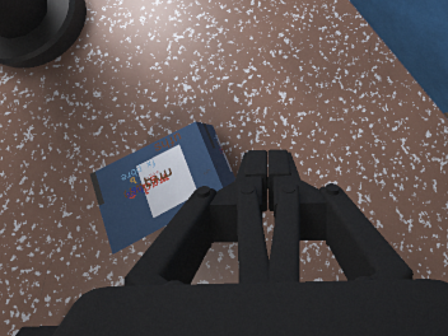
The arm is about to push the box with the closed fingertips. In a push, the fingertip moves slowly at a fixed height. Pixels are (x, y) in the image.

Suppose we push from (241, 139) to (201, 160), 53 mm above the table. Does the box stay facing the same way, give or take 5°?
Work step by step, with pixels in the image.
In the image, it goes mostly left.
The center of mass is at (172, 177). Projected to the push's height, it's at (160, 182).
The push's line passes through the center of mass.
Pushing left, through the center of mass, slides it with almost no turn.
Answer: Yes.
